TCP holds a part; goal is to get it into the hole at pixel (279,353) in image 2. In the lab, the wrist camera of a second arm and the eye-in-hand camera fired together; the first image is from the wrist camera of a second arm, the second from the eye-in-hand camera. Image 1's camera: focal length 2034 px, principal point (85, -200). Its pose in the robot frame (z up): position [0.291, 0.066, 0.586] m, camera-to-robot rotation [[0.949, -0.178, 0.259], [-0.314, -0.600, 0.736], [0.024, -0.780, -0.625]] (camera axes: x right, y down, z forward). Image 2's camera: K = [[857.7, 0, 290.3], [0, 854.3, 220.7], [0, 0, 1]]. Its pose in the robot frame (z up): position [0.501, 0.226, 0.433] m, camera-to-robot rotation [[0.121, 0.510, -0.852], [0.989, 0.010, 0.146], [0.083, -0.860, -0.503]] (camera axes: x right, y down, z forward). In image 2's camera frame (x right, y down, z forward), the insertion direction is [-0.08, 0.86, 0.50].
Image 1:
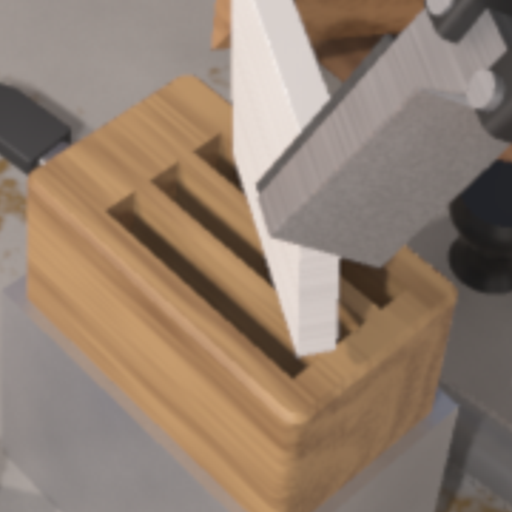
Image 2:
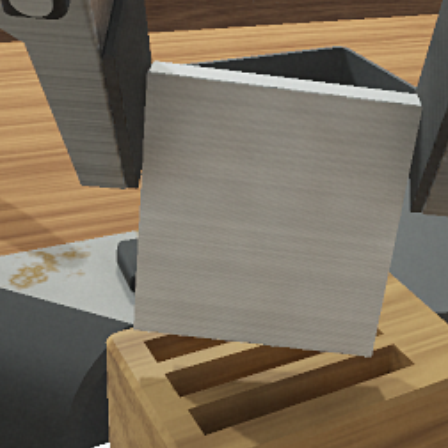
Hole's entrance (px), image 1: (254, 248)
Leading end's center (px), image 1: (281, 247)
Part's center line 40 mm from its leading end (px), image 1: (283, 55)
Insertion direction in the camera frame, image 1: [-0.02, 0.78, 0.63]
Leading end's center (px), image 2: (253, 334)
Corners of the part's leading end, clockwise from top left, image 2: (139, 312), (369, 339), (371, 357), (133, 330)
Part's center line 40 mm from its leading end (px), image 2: (282, 113)
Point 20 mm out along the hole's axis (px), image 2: (288, 258)
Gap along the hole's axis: 0.006 m
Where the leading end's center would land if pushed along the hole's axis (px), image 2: (251, 360)
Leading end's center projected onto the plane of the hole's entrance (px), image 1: (278, 270)
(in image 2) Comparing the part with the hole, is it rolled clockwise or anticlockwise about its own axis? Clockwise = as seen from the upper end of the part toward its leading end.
Clockwise
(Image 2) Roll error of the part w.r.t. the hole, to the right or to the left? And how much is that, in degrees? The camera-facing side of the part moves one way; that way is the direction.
Left, 31°
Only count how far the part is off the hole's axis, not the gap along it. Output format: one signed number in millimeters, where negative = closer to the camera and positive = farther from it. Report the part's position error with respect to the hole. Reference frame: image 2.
-3
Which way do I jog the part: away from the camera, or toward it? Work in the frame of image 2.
away
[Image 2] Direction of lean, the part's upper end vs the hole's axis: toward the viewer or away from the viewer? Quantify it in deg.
Away, 4°
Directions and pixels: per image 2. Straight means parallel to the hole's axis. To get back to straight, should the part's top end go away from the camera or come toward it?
Toward
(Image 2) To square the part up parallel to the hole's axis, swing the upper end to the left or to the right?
Left
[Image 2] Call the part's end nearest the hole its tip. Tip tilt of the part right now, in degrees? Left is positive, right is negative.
+2°
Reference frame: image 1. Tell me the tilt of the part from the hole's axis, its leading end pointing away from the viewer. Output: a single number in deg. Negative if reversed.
-1
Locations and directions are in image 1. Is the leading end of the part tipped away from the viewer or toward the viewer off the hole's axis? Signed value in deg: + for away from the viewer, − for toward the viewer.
-1
